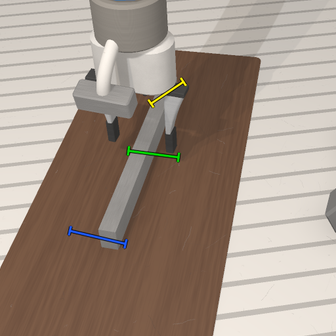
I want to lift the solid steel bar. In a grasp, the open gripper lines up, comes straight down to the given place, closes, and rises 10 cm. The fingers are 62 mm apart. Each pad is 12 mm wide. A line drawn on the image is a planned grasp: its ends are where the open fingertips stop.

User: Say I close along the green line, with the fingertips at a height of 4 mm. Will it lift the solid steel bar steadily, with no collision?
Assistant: Yes.
